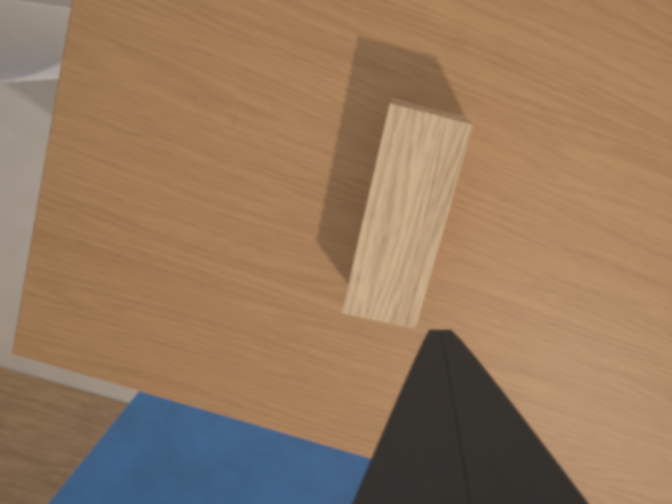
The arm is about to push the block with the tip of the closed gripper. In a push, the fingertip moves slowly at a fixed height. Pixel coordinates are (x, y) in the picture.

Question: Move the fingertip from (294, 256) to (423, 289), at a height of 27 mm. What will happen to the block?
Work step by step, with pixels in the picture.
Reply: In the picture, it goes mostly right.
The center of mass is at (404, 214). Projected to the push's height, it's at (403, 218).
The push's line passes below the center of mass.
Pushing right, below the center of mass, turns it counterclockwise.
Answer: It slides, and turns counterclockwise by about 35° (seen from above).
